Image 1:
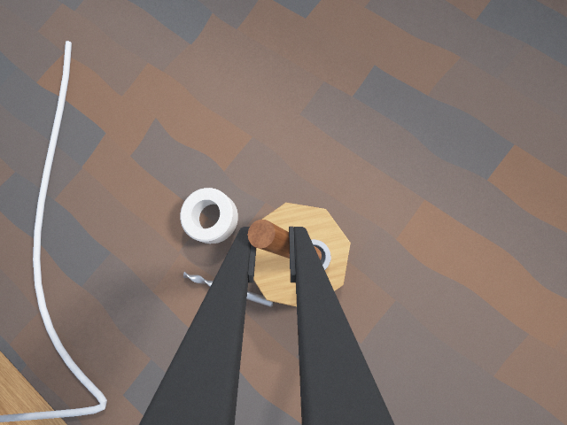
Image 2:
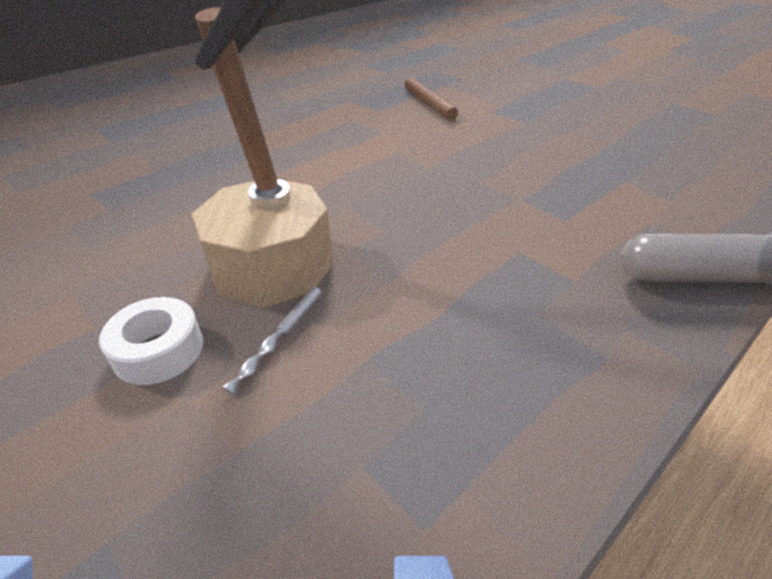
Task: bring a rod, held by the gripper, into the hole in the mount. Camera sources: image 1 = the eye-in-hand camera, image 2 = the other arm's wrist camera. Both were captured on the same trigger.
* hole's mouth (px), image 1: (313, 256)
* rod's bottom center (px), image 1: (312, 256)
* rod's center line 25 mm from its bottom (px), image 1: (299, 250)
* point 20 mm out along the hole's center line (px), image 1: (311, 253)
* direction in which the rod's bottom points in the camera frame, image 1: [0.32, 0.20, 0.92]
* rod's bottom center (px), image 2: (267, 183)
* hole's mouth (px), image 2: (268, 189)
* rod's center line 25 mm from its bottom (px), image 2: (251, 137)
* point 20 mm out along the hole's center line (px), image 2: (260, 149)
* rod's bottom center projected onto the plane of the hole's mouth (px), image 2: (268, 189)
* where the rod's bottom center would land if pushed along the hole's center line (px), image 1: (312, 256)
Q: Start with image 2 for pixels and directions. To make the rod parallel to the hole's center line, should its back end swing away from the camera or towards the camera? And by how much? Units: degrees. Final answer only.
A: 8.8° away
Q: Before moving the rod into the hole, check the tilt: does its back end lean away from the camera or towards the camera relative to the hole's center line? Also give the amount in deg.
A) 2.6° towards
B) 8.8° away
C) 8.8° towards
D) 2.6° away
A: C
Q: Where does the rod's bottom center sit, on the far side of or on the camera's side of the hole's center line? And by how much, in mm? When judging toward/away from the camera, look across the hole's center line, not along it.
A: 0.5 mm to the camera's side
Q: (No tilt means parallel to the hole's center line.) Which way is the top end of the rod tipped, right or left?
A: It's tipped left.
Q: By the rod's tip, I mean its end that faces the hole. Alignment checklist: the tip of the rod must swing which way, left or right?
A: left
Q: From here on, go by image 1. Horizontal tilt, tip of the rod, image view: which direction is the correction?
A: Left
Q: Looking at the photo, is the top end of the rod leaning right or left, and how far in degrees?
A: Left, 10.5°
